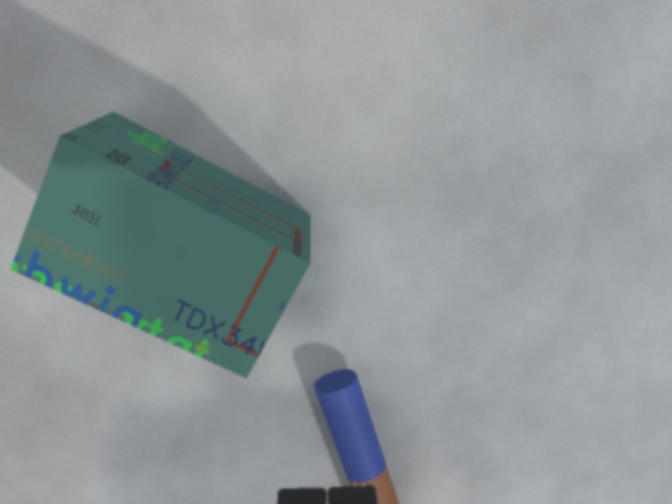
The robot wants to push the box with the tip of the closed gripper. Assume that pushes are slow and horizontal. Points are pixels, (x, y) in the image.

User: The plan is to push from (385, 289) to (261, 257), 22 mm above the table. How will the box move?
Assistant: It slides along with almost no turn.
